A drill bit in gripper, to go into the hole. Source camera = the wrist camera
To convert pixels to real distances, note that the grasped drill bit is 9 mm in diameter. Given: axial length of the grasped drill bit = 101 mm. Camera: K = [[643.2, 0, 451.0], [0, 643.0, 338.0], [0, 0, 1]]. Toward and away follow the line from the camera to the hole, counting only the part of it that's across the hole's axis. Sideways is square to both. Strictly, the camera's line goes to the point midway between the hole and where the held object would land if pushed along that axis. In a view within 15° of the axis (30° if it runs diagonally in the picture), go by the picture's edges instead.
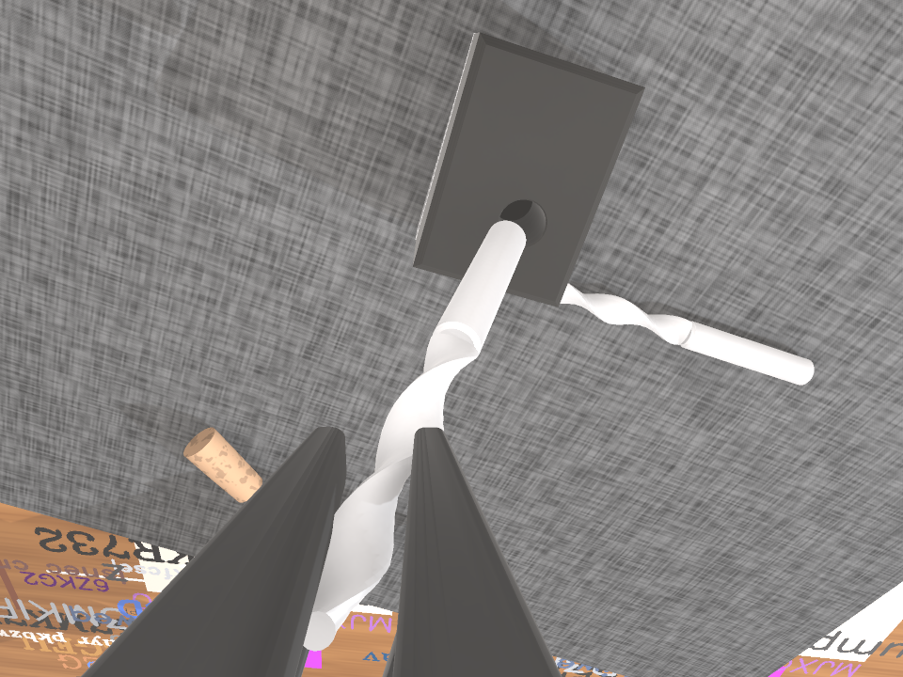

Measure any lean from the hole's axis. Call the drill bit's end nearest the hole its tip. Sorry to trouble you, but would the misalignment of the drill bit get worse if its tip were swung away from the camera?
No

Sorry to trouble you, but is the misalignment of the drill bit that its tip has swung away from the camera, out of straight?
No

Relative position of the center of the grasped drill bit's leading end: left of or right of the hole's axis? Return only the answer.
Left

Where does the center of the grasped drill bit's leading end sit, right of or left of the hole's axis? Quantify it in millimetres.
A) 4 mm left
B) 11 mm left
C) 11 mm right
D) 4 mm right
A

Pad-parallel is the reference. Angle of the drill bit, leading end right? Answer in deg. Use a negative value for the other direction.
+16

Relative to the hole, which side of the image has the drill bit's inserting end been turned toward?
Right
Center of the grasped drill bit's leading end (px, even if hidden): (507, 237)
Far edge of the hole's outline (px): (530, 244)
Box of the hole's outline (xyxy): [498, 200, 545, 246]
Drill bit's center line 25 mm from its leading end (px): (482, 289)
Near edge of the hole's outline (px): (514, 202)
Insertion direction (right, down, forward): [-0.01, -0.42, 0.91]
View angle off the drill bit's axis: 27°
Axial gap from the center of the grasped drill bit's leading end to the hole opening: 8 mm
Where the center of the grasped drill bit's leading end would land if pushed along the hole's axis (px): (504, 227)
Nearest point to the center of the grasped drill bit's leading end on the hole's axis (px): (526, 232)
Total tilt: 19°
